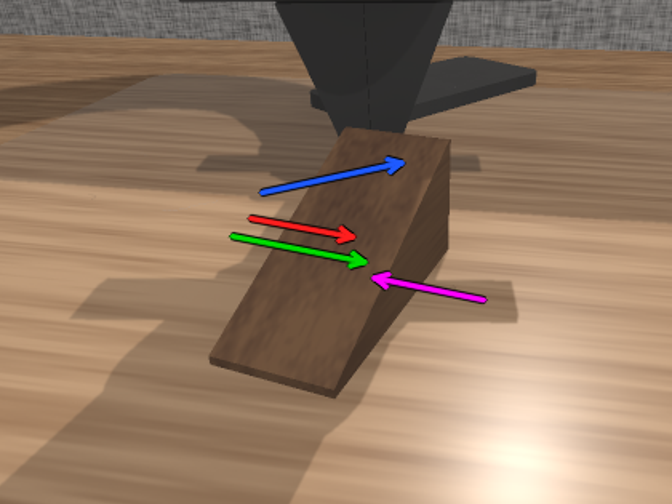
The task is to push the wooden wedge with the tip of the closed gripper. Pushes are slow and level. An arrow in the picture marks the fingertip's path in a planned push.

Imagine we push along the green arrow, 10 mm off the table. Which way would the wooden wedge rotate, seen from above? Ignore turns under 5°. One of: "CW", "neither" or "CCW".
CCW
